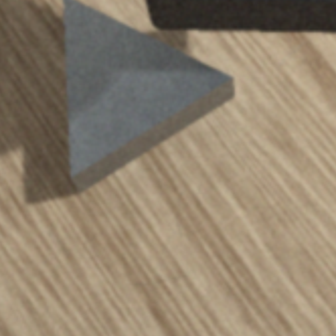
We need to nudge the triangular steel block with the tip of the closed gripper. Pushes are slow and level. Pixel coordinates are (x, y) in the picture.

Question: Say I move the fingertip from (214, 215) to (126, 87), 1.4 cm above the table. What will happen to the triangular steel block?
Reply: It slides along with almost no turn.
